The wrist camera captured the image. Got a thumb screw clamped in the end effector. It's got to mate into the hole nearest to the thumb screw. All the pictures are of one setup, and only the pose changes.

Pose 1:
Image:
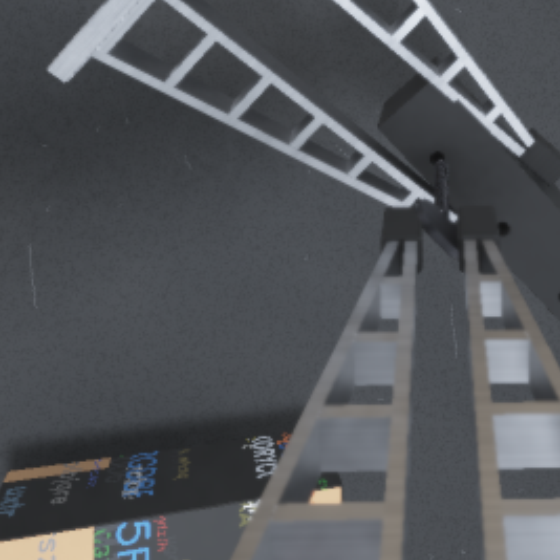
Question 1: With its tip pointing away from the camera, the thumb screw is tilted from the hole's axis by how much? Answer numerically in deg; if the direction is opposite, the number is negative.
-6
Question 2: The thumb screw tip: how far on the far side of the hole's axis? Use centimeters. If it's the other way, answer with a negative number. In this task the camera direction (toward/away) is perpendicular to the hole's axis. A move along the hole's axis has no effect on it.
0.0
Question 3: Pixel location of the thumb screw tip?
(441, 166)

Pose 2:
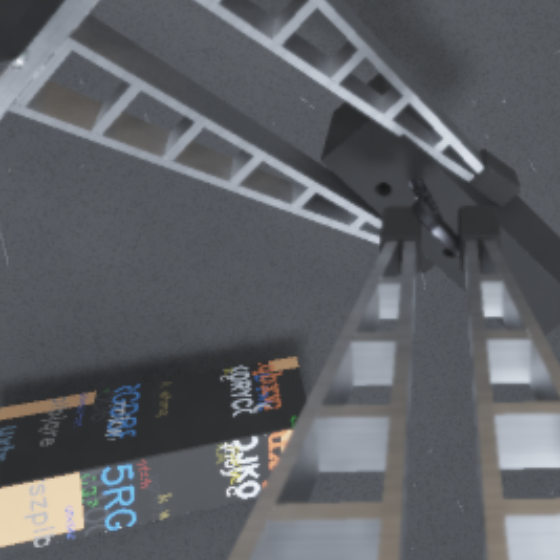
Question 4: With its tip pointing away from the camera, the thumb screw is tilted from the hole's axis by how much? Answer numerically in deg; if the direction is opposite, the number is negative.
15
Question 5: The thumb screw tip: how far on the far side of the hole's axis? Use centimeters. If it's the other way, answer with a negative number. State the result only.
-0.3
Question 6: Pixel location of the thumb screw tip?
(416, 183)

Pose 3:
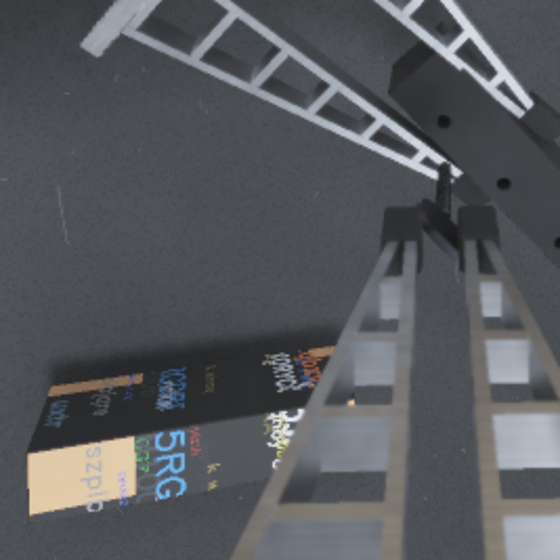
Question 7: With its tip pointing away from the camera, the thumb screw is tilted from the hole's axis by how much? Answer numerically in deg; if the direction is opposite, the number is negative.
1
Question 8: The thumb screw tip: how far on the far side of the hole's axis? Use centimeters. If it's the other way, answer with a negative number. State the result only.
0.3
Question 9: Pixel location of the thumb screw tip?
(444, 167)

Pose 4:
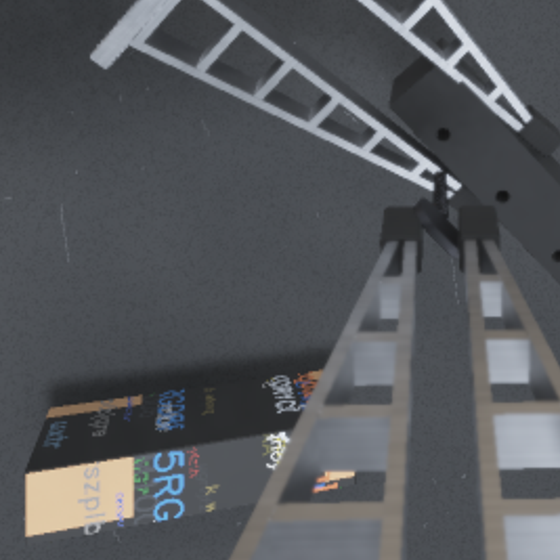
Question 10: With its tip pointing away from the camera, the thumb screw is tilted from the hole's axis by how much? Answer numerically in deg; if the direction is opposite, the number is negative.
3
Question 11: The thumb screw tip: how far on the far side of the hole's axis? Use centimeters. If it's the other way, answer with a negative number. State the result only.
0.1
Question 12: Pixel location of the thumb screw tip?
(440, 176)
